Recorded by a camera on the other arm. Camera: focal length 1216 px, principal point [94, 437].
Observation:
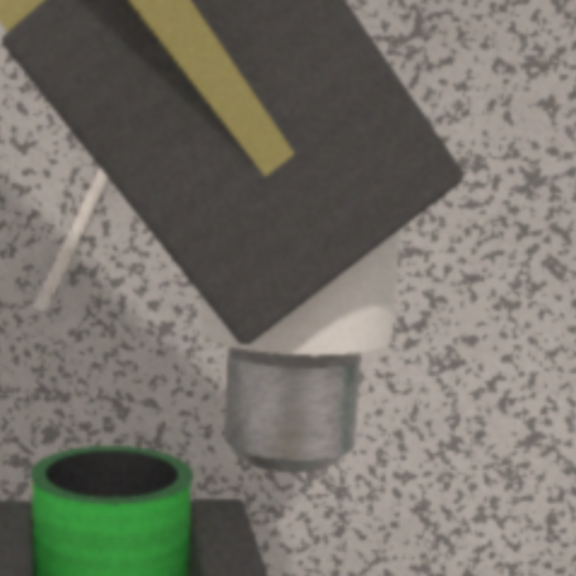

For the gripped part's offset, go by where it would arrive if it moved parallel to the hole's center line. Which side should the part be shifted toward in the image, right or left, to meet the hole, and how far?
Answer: Left, 19.3 mm
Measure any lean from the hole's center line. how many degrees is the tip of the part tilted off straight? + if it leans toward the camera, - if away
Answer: +3°
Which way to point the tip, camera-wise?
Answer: Away from the camera.
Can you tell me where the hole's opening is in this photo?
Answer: [111, 473]
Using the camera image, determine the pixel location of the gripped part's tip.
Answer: [287, 458]
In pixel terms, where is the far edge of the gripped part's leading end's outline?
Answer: [285, 445]
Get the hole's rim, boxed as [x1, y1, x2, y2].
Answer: [45, 450, 178, 498]
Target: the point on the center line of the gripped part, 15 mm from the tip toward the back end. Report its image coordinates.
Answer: [295, 324]
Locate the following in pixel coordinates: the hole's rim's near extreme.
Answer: [106, 498]
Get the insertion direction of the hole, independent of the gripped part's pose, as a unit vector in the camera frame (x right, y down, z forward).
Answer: [0.00, 0.94, 0.33]
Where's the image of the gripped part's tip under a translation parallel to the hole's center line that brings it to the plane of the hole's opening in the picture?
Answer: [286, 474]
